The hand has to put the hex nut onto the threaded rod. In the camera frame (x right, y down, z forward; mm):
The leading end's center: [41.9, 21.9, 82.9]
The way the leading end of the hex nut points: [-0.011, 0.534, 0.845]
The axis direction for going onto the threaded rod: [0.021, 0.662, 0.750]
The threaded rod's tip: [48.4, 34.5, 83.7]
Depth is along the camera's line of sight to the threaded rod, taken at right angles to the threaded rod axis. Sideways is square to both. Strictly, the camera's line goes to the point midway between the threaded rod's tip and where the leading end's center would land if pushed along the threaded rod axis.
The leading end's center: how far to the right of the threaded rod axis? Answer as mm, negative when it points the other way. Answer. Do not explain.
-11

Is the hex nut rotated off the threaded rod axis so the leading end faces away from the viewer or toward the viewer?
away

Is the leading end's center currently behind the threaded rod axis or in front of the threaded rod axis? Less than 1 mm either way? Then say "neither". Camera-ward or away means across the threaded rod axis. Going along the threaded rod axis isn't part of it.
neither

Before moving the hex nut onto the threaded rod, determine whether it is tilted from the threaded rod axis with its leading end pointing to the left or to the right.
left
